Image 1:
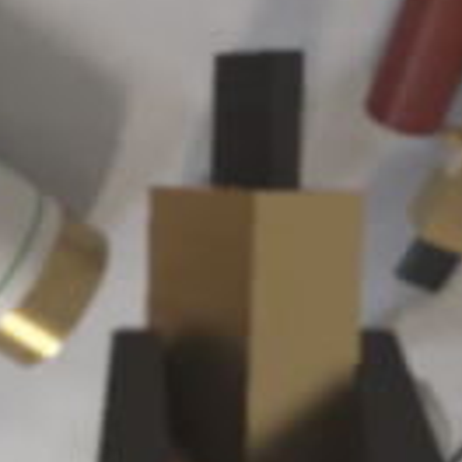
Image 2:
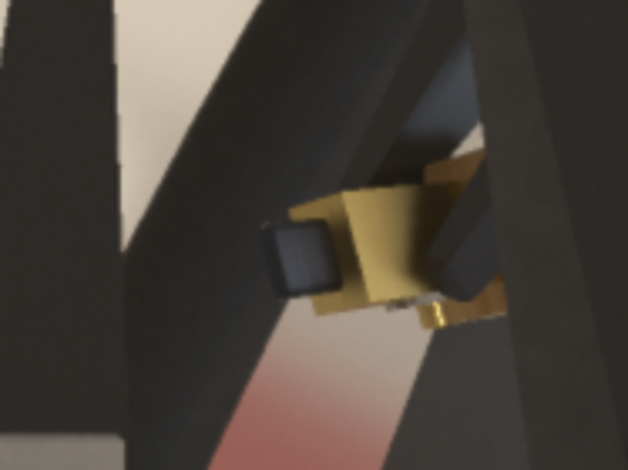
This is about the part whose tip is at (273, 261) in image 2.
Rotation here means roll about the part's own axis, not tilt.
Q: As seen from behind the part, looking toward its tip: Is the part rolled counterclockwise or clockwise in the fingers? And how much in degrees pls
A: clockwise, 28 degrees
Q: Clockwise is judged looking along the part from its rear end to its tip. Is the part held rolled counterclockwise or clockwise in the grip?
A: clockwise
